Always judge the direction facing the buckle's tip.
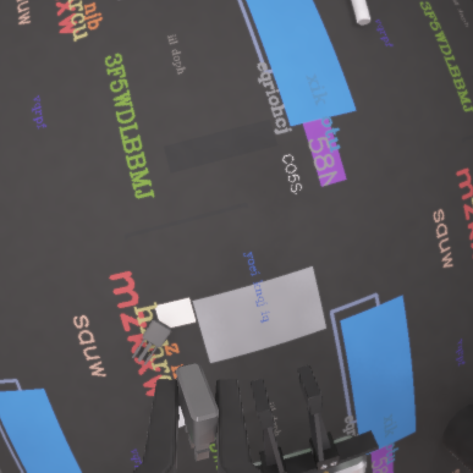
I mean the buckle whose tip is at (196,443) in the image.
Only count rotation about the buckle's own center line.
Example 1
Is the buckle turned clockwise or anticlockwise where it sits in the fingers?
clockwise
